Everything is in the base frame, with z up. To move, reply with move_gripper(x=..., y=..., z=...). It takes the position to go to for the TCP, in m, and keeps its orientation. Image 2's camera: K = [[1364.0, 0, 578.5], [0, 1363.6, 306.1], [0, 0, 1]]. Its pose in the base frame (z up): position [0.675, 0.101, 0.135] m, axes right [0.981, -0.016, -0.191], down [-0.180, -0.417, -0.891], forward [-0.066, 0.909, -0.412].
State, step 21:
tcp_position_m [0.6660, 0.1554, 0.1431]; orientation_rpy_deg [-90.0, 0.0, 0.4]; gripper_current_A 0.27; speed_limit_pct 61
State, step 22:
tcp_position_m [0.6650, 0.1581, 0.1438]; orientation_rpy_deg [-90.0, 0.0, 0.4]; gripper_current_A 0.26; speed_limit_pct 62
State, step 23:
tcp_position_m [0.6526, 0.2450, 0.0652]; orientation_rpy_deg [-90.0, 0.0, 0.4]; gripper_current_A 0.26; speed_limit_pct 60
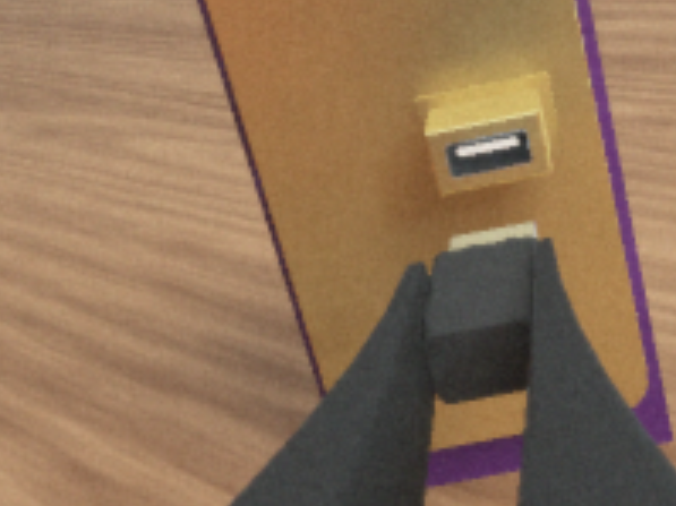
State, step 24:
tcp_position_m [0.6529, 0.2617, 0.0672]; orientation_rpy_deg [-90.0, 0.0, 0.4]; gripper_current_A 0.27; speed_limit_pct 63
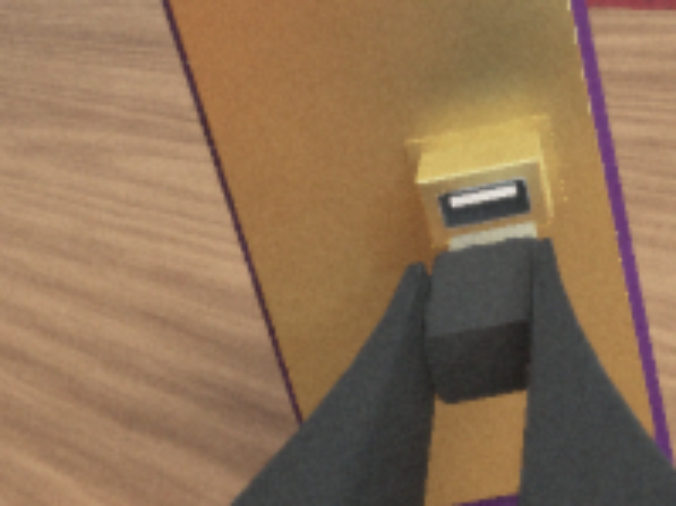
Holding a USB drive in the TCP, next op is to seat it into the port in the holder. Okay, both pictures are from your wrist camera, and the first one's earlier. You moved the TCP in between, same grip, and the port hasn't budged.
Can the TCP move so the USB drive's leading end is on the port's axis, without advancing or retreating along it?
move_gripper(x=0.6518, y=0.2617, z=0.0703)

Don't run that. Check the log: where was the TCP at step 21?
[0.6660, 0.1554, 0.1431]

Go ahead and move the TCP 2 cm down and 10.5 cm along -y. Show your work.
Now at [0.6529, 0.2617, 0.0672]
Move by [0.0000, -0.1050, -0.0200]
x: 0.6529 + 0.0000 = 0.6529
y: 0.2617 - 0.1050 = 0.1567
z: 0.0672 - 0.0200 = 0.0472
So: move_gripper(x=0.6529, y=0.1567, z=0.0472)
